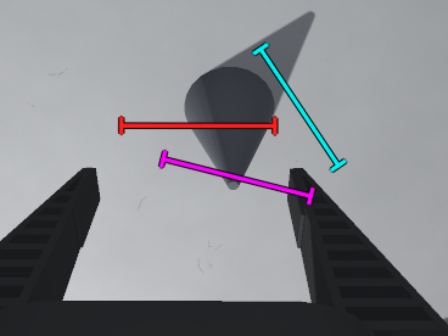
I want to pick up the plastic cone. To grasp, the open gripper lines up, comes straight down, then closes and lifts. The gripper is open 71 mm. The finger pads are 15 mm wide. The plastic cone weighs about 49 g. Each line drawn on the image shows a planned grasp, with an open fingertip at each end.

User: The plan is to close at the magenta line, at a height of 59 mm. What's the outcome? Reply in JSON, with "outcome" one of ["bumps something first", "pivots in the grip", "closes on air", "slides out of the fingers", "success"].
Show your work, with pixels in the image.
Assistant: Open fingertips: (163, 158) and (310, 196)
Way in: clear.
The fingers overlap it by 13 mm from their tips.
Width at the pads: 12 mm
Once gripped, the pads press on it about 20° from head-on.
Weight: about 49 g
Center of mass: (230, 125), 1 mm horizontally from the middle of where it's gripped
The pads can hold that.
Answer: {"outcome": "success"}
